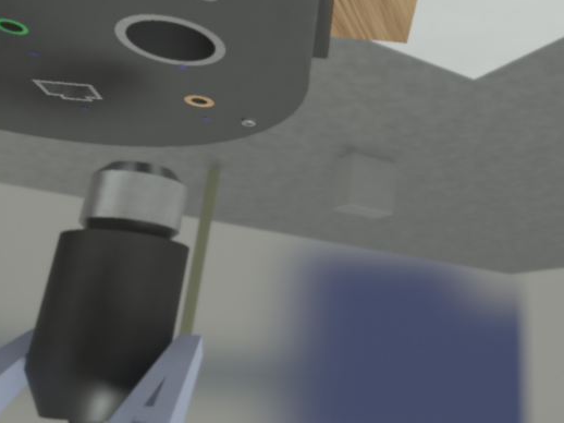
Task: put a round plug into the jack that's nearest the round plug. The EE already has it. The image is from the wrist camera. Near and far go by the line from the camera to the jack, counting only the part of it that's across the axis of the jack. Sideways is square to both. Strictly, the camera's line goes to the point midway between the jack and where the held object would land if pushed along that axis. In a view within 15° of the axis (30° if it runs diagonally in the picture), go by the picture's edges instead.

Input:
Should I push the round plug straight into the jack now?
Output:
Yes. It's lined up and straight, so push it straight in.
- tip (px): [142, 170]
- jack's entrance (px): [171, 41]
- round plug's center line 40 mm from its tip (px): [92, 394]
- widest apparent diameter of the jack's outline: 92 px
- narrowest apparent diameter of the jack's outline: 37 px
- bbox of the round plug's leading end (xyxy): [108, 160, 176, 179]
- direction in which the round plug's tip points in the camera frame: [0.05, -0.91, 0.41]
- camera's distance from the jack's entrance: 14.8 cm
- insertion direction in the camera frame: [0.05, -0.91, 0.41]
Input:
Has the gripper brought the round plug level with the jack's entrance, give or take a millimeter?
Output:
no
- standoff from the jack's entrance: 29 mm
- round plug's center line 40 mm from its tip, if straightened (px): [92, 394]
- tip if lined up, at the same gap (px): [142, 170]
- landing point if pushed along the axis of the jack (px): [171, 41]
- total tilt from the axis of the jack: 0 deg
